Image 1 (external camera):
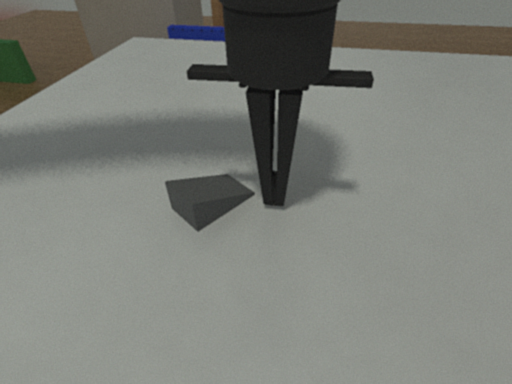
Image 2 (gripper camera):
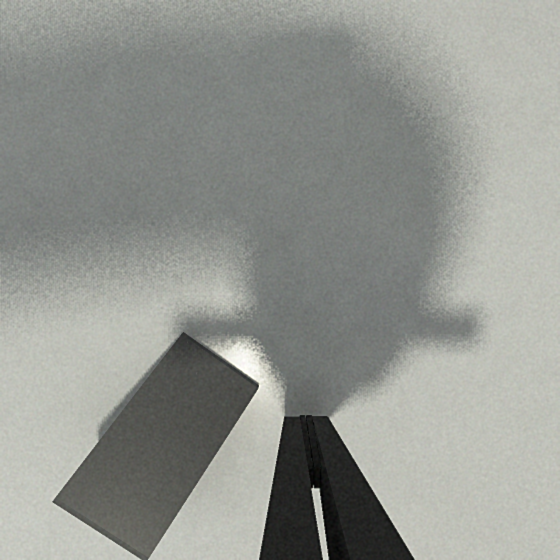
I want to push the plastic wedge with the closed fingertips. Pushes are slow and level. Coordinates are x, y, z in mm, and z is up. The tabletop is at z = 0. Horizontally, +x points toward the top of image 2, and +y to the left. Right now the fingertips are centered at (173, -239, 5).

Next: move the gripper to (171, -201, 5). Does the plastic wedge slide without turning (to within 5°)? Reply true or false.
false
